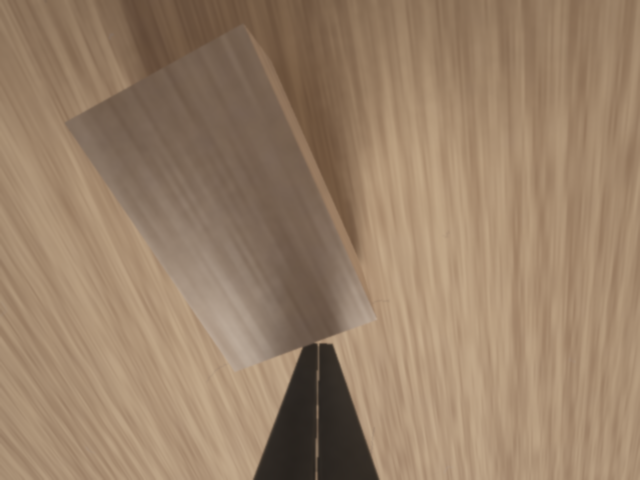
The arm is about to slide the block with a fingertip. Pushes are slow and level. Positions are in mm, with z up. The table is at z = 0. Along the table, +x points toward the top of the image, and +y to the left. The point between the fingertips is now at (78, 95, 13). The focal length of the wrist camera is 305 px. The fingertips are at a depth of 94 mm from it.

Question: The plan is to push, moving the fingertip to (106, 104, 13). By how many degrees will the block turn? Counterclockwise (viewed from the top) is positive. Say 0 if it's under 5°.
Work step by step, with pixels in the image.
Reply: The push goes from (318, 364) to (285, 282).
In the image, it goes mostly up.
The center of mass is at (253, 213).
The push's line passes through the center of mass.
Pushing up, through the center of mass, slides it with almost no turn.
Answer: 0
